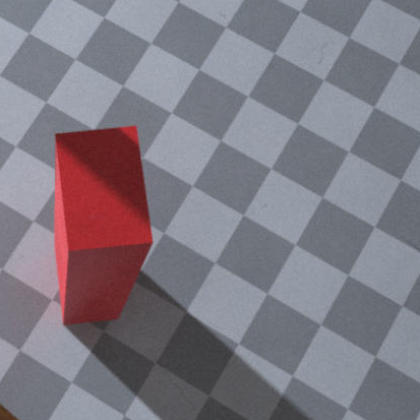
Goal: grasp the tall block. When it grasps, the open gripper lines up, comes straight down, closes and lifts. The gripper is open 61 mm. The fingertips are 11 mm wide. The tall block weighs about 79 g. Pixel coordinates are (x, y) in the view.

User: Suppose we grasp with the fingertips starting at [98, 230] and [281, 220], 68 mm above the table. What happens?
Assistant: A finger hits the tall block on the way in.
